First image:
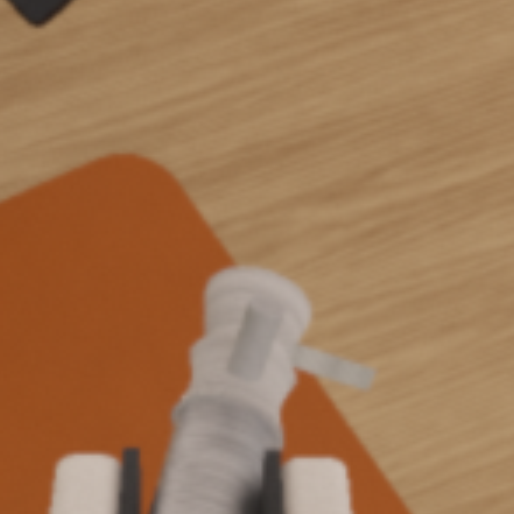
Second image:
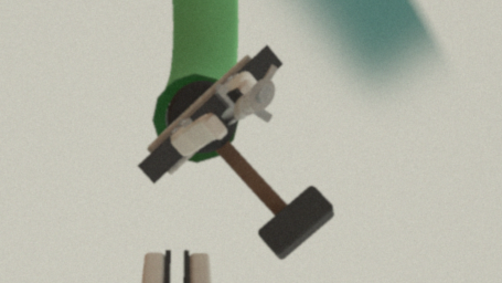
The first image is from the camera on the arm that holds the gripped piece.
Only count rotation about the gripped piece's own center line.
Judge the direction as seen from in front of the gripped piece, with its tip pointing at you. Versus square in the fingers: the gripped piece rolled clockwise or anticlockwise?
anticlockwise

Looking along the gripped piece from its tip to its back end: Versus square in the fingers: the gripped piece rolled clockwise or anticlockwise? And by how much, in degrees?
15.8° anticlockwise

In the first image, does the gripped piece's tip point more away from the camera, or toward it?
away

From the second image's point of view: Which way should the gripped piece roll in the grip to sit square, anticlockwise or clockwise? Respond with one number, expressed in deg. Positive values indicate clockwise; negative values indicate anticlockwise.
+15.8
